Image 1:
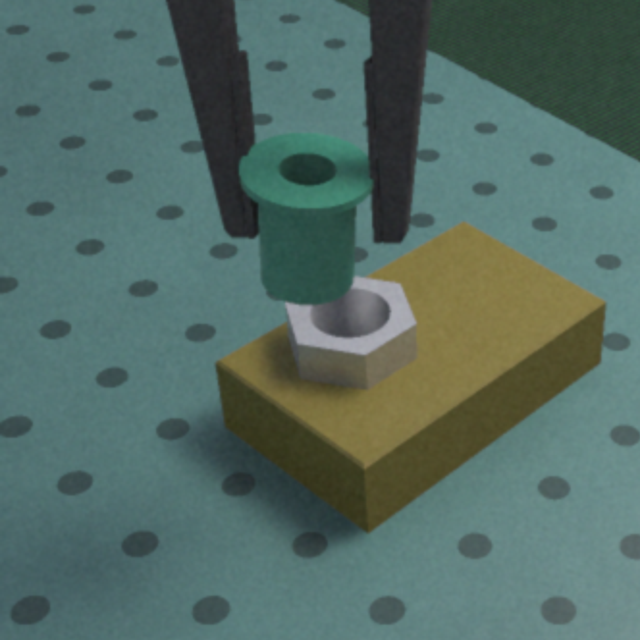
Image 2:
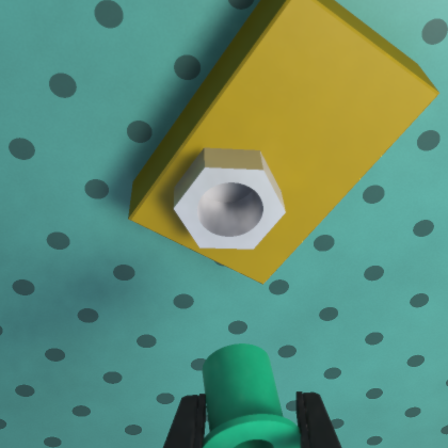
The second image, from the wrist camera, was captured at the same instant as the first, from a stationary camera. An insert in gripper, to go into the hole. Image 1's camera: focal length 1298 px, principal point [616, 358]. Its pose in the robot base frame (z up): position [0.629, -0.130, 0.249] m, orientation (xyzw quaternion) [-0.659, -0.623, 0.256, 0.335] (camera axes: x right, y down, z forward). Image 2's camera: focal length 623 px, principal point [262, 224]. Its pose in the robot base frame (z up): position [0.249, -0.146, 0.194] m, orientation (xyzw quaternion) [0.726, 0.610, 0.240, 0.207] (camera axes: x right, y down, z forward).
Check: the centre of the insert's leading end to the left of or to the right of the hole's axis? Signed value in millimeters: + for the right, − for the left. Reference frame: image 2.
-2.3

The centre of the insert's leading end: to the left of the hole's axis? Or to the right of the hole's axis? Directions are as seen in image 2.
Left

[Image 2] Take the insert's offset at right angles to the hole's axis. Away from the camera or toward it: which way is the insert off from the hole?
away

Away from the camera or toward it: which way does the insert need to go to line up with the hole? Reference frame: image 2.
toward

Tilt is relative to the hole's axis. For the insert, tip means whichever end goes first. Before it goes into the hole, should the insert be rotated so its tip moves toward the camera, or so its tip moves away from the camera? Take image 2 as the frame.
It should be rotated so its tip moves away from the camera.

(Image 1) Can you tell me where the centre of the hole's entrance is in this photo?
[350, 312]

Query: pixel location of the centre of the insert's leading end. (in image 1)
[307, 275]

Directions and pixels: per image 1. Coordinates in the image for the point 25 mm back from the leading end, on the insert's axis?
[307, 183]

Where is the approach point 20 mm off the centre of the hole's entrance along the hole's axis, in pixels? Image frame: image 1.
[346, 249]

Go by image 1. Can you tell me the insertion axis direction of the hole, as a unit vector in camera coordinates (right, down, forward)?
[-0.08, 0.76, 0.64]

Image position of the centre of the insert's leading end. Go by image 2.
[236, 366]

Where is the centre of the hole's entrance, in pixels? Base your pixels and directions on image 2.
[230, 210]

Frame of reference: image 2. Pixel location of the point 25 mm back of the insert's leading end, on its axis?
[249, 440]

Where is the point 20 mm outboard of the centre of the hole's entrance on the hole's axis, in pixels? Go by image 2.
[234, 250]

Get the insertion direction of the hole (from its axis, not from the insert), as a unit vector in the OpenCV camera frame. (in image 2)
[-0.10, -0.59, 0.80]

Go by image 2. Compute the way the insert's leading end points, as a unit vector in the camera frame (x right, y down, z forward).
[-0.17, -0.61, 0.78]

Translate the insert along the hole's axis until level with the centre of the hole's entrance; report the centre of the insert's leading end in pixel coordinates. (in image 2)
[229, 286]

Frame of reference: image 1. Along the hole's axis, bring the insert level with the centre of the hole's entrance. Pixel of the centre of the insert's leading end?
[318, 393]

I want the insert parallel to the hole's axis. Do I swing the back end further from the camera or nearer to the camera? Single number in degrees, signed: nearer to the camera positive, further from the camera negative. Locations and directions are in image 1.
-2.5
